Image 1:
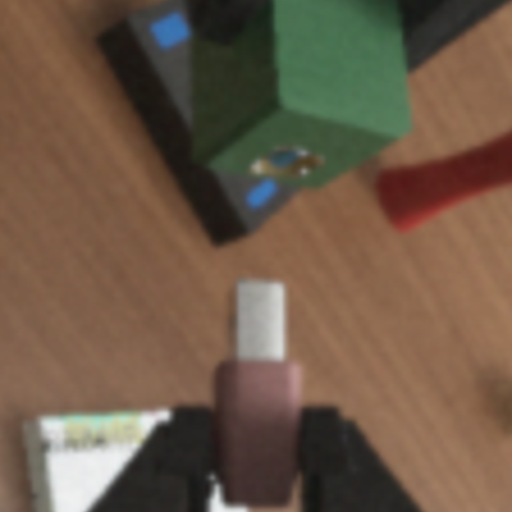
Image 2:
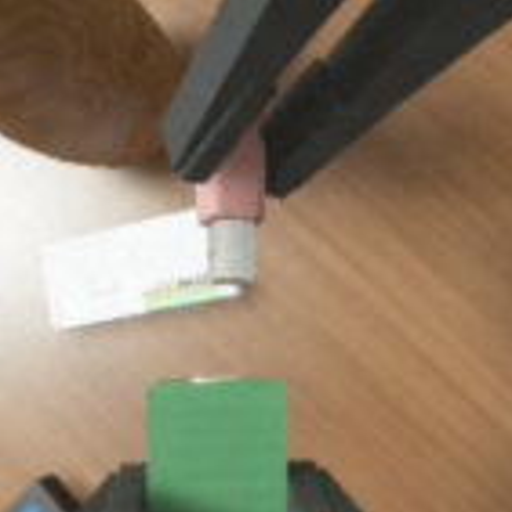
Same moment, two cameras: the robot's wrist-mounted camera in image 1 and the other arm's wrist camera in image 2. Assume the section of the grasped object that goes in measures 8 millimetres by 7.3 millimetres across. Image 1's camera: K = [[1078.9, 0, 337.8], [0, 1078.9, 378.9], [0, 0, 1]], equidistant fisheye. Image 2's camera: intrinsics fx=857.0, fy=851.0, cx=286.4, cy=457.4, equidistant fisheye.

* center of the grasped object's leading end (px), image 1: [255, 287]
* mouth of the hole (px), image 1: [288, 163]
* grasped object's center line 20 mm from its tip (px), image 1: [255, 418]
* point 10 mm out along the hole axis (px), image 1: [292, 223]
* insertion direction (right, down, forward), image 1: [-0.08, -0.97, 0.23]
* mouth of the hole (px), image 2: [213, 378]
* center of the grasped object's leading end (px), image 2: [229, 282]
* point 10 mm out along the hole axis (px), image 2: [212, 325]
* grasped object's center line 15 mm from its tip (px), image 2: [229, 209]
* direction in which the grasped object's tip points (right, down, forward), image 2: [0.00, 1.00, 0.03]
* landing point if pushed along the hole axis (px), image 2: [230, 377]
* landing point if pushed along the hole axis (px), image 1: [249, 174]
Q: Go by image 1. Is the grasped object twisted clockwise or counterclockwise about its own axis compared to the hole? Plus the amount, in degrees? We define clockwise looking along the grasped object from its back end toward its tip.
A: Can't tell exactly from this view: somewhere between 6 degrees counterclockwise and 42 degrees counterclockwise. I'd look again from closer, or from another side.
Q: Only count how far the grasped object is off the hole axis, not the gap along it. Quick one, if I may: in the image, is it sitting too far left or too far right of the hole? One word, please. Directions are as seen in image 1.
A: left
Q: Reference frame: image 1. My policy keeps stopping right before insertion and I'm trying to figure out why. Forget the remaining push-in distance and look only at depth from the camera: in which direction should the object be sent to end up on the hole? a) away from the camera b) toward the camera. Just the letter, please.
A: b
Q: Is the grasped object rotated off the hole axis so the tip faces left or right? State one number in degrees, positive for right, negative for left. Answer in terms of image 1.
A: 4
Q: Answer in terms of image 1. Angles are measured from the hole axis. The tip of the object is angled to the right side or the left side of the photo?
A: It is angled to the right side.
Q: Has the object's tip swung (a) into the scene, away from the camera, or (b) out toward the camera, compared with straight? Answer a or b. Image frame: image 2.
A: b
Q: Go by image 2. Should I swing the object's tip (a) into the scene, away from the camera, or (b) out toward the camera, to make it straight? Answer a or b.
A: a
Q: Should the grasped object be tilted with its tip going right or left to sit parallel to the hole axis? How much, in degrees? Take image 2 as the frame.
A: 1 degree right
